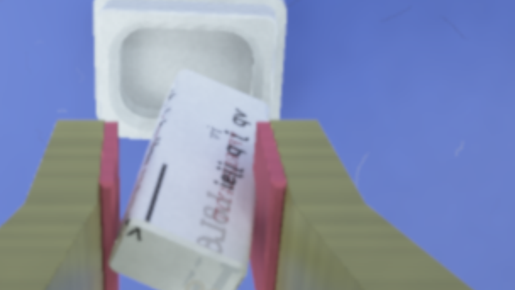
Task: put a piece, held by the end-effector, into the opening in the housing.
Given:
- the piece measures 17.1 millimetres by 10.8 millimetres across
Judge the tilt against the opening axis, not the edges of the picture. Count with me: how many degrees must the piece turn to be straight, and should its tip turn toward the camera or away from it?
9 degrees, away from the camera.
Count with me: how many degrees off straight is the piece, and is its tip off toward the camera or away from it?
9 degrees, toward the camera.
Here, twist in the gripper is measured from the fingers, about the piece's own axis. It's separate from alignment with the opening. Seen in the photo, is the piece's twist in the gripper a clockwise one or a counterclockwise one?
It's a clockwise twist.
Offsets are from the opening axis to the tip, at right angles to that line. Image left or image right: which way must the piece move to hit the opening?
Image left
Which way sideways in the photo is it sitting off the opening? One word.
right
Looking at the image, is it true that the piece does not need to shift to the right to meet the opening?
Yes
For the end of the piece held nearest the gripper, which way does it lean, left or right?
left
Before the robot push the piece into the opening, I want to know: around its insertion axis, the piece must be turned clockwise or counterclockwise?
Counterclockwise
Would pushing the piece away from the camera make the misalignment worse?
Yes
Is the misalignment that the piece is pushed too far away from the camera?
Yes
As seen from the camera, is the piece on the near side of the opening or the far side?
far
